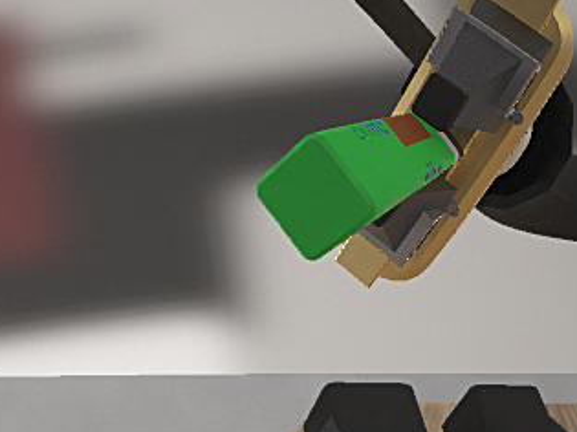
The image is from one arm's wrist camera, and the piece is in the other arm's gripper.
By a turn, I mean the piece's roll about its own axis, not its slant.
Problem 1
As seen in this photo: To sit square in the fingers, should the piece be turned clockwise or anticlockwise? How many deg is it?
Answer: Anticlockwise, 17°
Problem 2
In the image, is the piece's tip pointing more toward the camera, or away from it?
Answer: Toward
